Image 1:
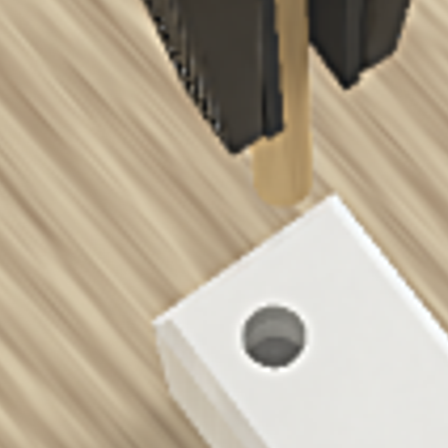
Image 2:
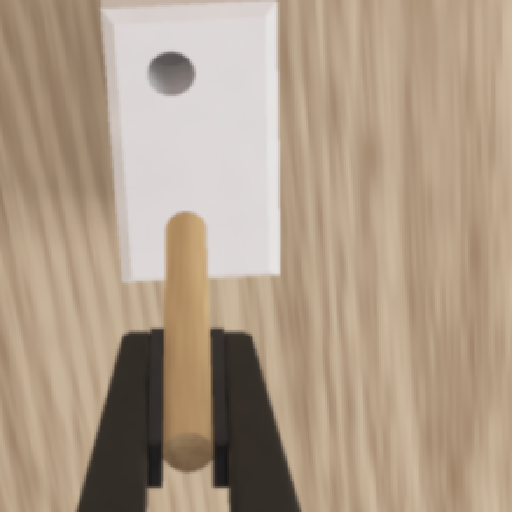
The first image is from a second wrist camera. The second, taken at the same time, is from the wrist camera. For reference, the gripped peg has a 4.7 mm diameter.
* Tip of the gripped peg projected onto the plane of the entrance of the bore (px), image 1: (290, 338)
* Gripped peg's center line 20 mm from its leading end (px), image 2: (186, 327)
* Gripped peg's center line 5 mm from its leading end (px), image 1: (281, 153)
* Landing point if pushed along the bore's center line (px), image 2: (180, 81)
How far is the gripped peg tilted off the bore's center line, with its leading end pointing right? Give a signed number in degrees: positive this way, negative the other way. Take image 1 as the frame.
1
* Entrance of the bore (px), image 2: (171, 74)
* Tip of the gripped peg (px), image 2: (186, 229)
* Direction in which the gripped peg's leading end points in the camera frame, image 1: [0.02, 0.20, 0.98]
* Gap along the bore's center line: 39.1 mm
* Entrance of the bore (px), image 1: (274, 336)
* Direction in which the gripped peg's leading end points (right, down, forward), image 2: [0.00, -0.55, 0.84]
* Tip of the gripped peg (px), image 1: (283, 179)
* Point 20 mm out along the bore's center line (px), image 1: (269, 264)
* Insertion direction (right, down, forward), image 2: [-0.02, -0.55, 0.84]
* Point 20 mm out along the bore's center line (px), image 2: (173, 143)
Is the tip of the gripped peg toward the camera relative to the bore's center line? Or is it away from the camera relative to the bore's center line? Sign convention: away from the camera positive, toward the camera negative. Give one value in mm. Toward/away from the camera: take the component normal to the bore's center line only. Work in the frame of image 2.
1.1
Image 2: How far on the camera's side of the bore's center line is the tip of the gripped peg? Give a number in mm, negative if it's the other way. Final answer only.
-1.1
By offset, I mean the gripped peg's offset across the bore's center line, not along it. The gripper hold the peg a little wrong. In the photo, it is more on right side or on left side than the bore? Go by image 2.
Right side
